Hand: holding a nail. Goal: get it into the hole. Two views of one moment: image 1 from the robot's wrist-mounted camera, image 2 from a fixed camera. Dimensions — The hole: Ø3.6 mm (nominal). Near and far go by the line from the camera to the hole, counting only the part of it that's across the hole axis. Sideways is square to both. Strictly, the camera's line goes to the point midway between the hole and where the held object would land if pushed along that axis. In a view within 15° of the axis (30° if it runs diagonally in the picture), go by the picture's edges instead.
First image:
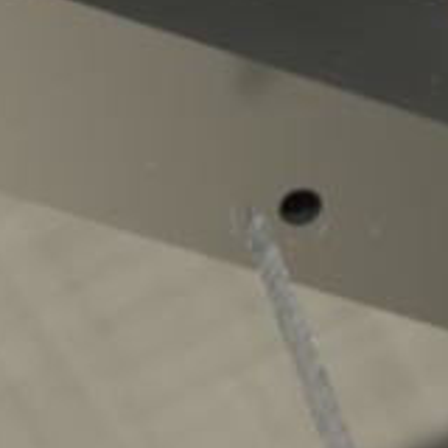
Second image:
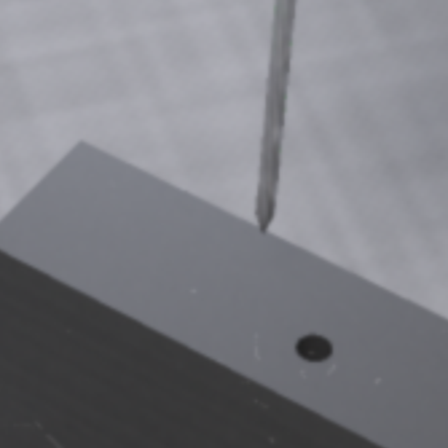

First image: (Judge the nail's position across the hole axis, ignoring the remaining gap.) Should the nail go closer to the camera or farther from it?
Farther
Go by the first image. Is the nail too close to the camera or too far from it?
Too close
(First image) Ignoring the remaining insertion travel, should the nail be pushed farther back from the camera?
Yes.
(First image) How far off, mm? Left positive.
3.8 mm
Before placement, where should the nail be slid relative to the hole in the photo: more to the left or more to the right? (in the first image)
It should be slid more to the right.
